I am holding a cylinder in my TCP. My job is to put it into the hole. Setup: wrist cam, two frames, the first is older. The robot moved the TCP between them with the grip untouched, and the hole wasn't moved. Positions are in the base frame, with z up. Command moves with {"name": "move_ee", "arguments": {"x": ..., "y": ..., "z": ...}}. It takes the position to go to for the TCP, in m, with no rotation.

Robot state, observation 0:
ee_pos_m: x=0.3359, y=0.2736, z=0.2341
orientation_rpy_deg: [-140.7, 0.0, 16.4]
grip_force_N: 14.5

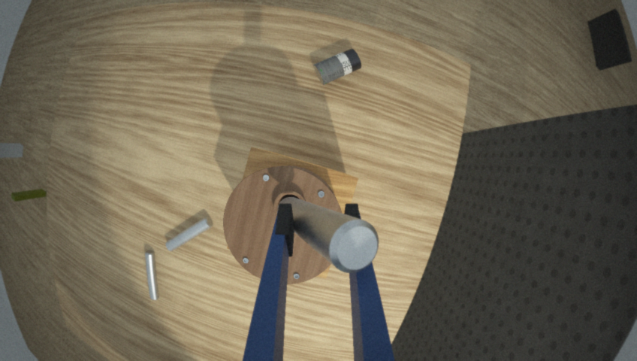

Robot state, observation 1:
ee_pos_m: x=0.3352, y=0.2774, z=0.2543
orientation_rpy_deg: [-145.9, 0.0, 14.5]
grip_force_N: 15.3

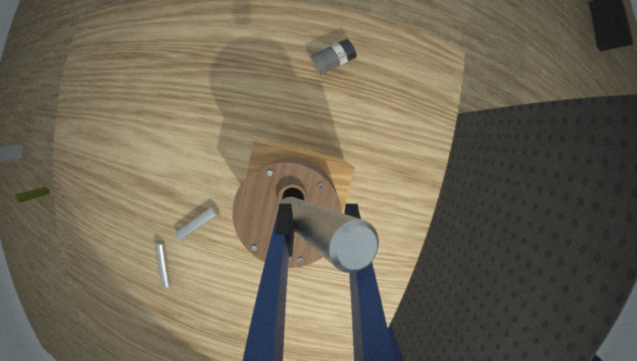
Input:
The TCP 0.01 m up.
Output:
{"name": "move_ee", "arguments": {"x": 0.3352, "y": 0.2774, "z": 0.2643}}
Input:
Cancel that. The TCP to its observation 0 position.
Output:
{"name": "move_ee", "arguments": {"x": 0.3359, "y": 0.2736, "z": 0.2341}}
